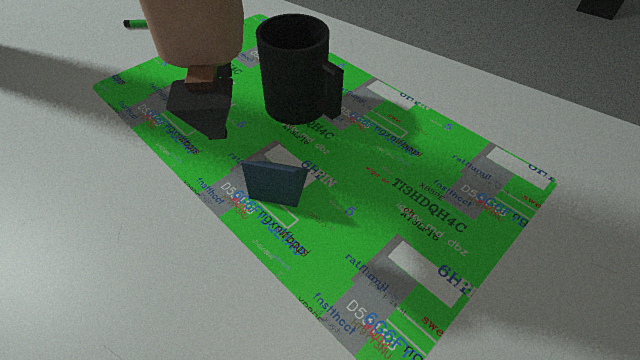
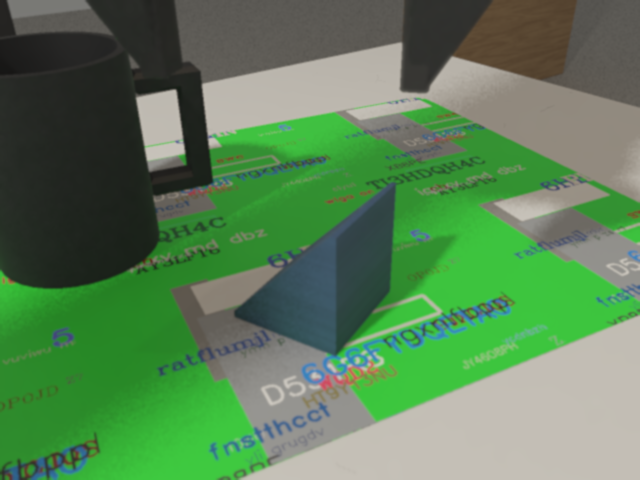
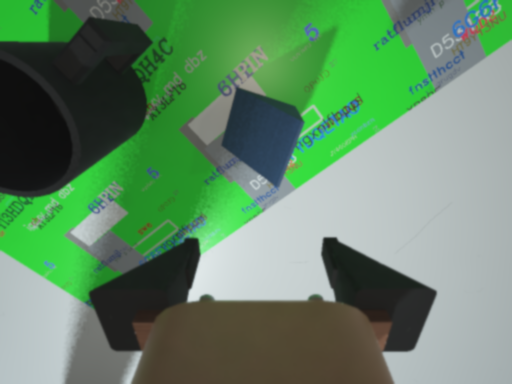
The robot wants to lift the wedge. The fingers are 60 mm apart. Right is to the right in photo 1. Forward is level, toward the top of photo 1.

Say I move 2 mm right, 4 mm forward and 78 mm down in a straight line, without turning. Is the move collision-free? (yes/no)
yes
